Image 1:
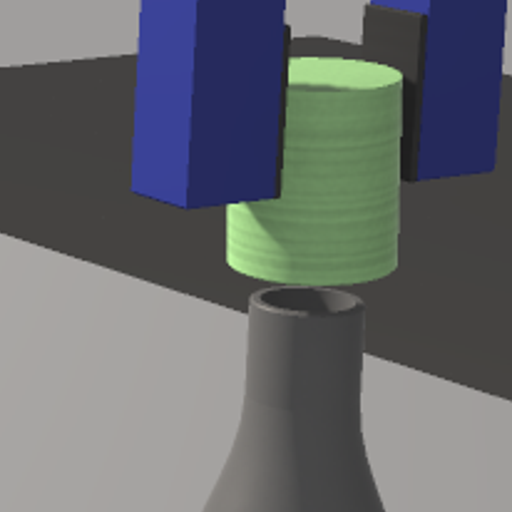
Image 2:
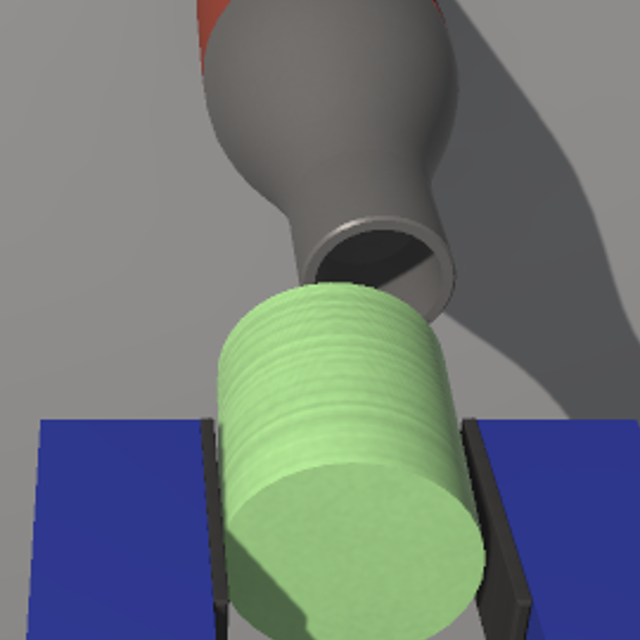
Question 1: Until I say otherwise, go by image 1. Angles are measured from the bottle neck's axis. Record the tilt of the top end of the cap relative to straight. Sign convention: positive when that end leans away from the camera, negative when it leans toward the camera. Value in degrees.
-1.8°
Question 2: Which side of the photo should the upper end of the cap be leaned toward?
The right.
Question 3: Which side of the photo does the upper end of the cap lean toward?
The left.
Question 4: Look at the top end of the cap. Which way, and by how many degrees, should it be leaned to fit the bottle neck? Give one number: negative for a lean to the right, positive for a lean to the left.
-2.0°
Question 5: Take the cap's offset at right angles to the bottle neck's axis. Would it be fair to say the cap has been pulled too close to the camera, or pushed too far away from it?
pulled
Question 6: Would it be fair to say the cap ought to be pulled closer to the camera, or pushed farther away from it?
pushed
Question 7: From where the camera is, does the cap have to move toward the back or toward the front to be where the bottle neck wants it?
back
